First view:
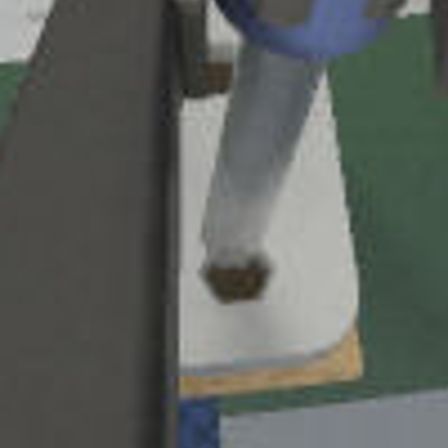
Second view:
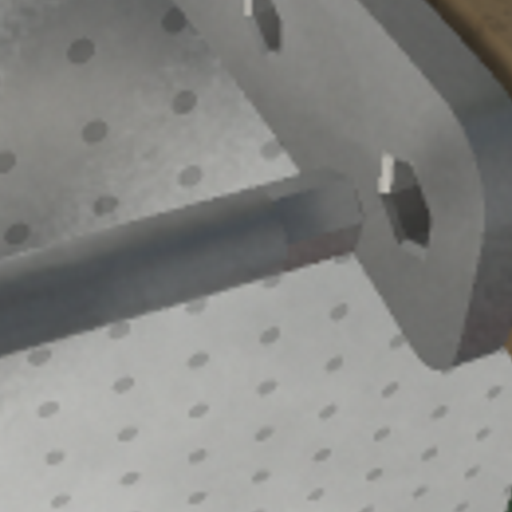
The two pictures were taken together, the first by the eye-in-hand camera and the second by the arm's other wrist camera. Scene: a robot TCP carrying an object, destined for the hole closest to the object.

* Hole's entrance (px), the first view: [237, 271]
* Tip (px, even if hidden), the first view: [230, 240]
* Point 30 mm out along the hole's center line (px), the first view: [234, 193]
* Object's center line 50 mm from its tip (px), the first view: [268, 105]
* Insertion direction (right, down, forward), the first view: [0.03, 0.55, 0.84]
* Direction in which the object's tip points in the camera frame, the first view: [-0.06, 0.50, 0.86]
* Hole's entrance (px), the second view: [404, 205]
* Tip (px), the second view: [345, 207]
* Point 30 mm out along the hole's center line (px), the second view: [145, 286]
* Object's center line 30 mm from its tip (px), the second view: [88, 282]
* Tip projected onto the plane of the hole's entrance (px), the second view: [391, 192]
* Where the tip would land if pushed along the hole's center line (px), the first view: [230, 254]
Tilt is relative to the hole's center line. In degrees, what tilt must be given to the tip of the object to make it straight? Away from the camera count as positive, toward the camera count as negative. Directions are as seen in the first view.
-3°
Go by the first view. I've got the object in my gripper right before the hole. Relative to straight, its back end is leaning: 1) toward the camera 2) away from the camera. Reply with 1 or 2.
1
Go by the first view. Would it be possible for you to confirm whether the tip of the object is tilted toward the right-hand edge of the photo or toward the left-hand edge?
It is tilted toward the left-hand edge.
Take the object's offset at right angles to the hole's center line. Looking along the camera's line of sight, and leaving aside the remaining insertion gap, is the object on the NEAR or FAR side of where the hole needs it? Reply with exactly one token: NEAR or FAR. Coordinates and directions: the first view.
FAR
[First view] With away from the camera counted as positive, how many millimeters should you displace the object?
-2.6 mm
